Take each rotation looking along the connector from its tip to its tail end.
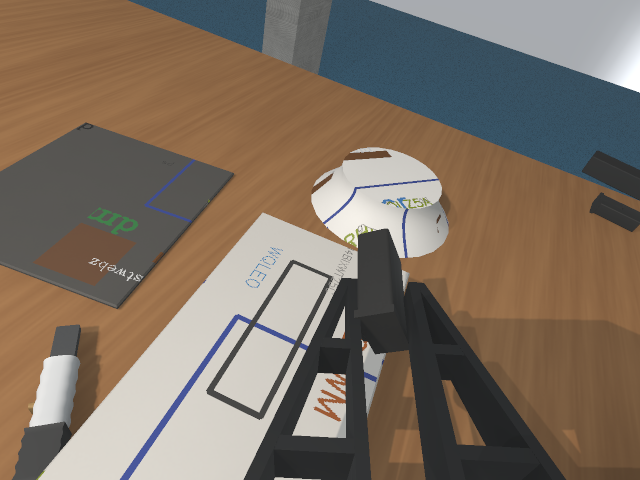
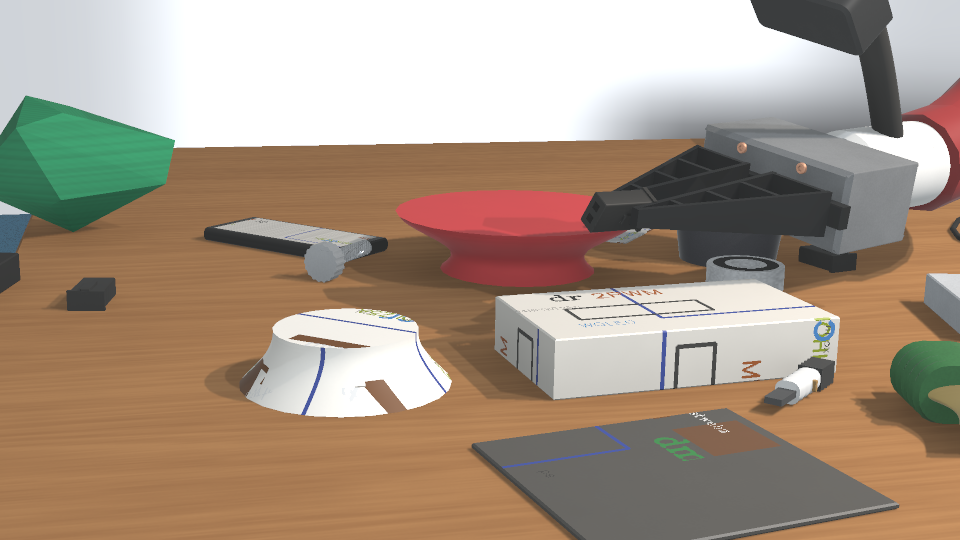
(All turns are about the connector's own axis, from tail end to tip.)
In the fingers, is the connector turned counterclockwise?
no
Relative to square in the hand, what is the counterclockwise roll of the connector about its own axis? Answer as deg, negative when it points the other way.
-25
